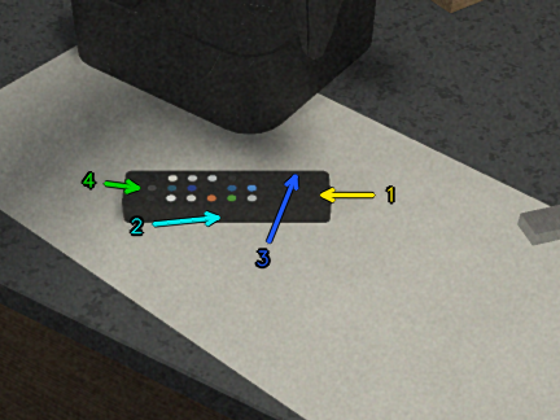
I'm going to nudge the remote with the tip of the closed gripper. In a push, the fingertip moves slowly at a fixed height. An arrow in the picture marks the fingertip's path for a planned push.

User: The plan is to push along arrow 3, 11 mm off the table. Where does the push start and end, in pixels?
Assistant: From (269, 241) to (295, 176)

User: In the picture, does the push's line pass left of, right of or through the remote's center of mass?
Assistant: Right of it

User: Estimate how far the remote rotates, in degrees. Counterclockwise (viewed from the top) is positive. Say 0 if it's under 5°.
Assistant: 30
